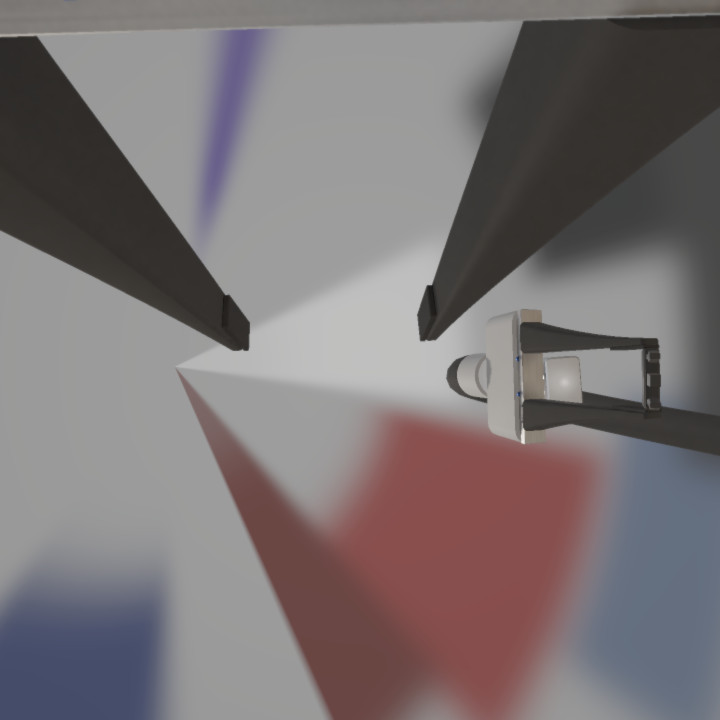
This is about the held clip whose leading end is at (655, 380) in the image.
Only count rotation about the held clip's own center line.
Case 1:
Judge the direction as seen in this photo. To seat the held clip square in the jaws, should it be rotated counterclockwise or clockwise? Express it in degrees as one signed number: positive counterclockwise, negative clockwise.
1

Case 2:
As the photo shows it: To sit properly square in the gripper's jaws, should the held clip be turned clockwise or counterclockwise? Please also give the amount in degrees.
Counterclockwise, 1 degree
